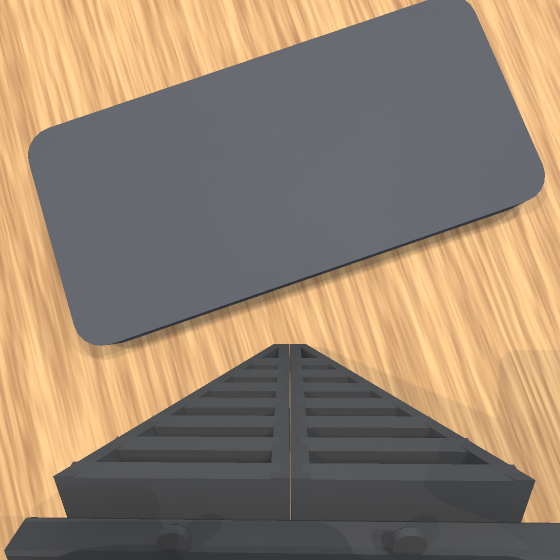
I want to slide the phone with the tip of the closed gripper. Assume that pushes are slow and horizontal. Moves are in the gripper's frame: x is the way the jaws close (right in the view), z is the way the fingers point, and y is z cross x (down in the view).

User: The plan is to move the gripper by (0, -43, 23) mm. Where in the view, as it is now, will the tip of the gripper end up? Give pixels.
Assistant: (290, 203)

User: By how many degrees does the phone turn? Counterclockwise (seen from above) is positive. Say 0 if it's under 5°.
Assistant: 0
